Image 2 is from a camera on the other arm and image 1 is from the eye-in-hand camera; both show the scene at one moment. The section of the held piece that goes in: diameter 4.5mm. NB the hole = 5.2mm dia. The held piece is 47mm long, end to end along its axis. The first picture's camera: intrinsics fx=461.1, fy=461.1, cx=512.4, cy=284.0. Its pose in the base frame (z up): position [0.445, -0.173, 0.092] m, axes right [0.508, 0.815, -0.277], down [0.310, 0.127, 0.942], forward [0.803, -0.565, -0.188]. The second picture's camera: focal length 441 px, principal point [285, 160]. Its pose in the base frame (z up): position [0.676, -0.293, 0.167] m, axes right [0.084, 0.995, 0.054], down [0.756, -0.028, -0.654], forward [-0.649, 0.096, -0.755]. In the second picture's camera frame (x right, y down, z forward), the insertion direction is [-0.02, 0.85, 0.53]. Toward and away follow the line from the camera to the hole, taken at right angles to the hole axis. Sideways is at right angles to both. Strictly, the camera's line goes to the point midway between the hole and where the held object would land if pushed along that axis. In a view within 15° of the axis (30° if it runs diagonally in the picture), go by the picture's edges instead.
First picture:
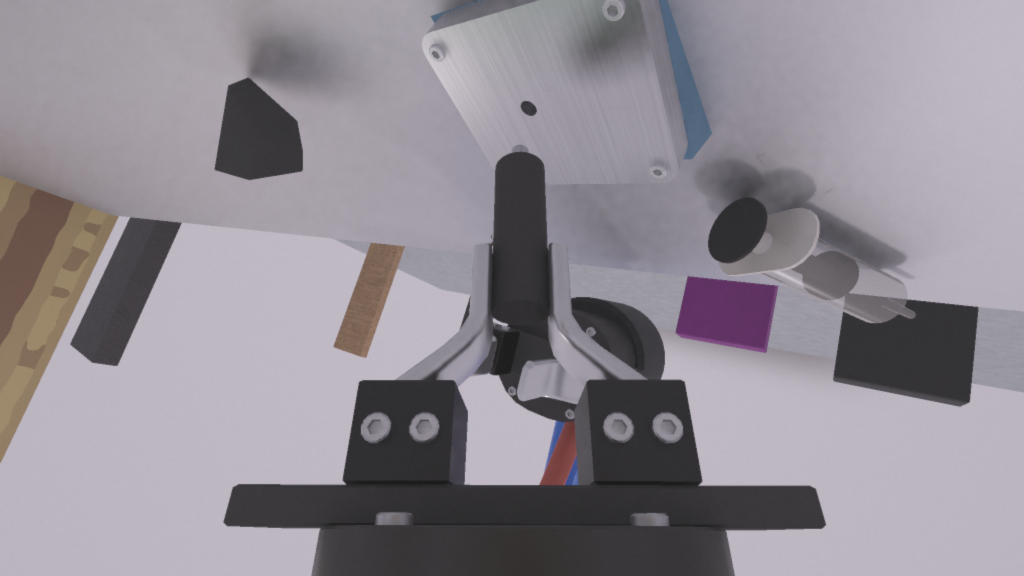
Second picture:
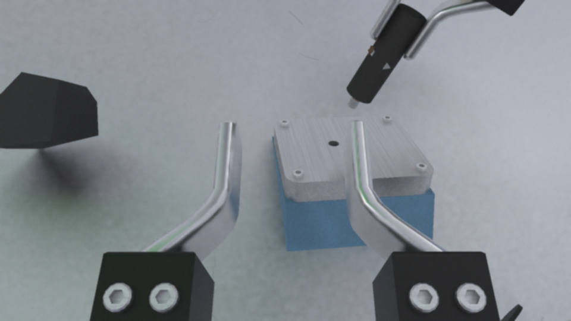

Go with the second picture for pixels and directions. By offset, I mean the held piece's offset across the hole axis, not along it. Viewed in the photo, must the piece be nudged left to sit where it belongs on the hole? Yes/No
Yes
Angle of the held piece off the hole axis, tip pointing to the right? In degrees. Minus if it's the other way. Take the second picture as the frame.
-25
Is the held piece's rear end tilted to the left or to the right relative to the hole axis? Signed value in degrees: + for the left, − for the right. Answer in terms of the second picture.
-25
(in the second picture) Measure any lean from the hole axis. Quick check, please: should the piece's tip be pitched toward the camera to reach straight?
Yes
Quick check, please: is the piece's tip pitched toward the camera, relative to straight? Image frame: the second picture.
No
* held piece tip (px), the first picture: [519, 150]
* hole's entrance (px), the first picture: [528, 108]
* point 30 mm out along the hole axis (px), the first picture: [481, 183]
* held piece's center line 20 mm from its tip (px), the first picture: [520, 211]
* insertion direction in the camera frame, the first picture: [0.42, -0.81, 0.41]
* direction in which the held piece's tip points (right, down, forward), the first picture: [0.00, -0.88, 0.48]
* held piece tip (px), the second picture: [351, 106]
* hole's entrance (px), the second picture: [333, 143]
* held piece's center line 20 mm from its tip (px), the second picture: [375, 69]
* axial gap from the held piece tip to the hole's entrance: 18.7 mm
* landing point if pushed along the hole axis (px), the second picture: [347, 142]
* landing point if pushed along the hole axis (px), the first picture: [547, 104]
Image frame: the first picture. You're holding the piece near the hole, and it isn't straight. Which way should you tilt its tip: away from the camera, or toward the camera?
toward
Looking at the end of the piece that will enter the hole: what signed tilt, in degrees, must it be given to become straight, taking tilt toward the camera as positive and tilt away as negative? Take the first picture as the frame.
11°
